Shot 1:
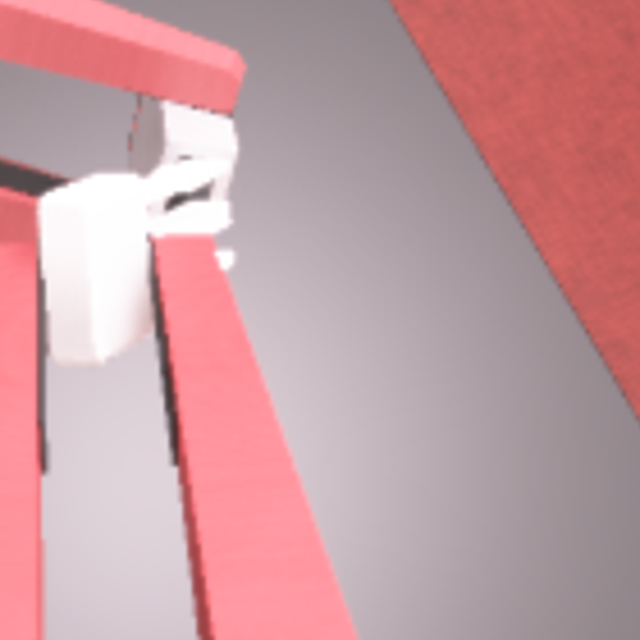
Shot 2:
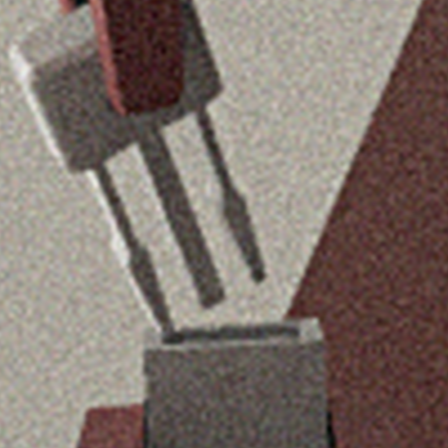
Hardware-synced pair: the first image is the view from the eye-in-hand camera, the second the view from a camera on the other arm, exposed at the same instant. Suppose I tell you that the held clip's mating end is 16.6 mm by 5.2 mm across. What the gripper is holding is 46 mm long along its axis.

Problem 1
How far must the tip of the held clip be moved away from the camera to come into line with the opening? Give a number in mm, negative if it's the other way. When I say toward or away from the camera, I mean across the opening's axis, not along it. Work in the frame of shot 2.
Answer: -3
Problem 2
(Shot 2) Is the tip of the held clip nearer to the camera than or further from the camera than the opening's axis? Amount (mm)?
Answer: Further, 3 mm
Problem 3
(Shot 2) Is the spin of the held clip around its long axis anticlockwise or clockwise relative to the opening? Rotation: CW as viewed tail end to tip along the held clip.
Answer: Anticlockwise
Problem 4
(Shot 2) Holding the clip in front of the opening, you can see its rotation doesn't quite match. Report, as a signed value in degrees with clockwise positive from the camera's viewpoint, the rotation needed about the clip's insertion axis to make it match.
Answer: +21 degrees
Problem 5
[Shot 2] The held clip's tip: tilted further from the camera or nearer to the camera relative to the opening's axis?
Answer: Further
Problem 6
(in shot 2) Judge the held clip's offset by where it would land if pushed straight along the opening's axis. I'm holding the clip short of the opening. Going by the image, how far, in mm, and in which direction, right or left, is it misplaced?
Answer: 3 mm, left
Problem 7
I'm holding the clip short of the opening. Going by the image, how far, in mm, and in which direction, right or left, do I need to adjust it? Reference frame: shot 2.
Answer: 3 mm, right
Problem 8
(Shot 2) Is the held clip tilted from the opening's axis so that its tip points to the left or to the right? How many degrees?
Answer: Right, 13 degrees
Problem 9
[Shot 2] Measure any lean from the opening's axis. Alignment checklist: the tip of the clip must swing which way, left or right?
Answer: left
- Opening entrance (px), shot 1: [185, 208]
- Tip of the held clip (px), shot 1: [213, 211]
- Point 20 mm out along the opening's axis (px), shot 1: [196, 290]
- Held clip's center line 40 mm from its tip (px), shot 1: [88, 271]
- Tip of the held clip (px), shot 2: [208, 296]
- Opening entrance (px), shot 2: [232, 334]
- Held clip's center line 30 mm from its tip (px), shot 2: [138, 122]
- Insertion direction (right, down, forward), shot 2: [0.04, 1.00, 0.06]
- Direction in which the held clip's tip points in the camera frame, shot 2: [0.24, 0.78, 0.58]
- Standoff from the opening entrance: 4 mm
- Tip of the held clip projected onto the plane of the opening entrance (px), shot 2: [209, 328]
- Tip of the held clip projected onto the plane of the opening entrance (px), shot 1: [211, 195]
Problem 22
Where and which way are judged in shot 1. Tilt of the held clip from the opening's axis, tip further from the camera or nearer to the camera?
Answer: Further
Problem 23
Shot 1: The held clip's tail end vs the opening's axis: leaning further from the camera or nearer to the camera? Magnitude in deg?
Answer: Nearer, 26 degrees
